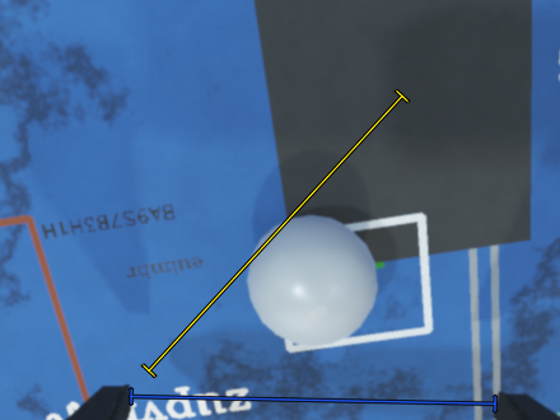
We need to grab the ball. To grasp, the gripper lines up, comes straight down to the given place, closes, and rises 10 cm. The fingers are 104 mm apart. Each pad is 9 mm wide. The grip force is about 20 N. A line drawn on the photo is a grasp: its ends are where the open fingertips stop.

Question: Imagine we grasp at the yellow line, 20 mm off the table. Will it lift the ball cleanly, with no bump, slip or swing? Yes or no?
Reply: No
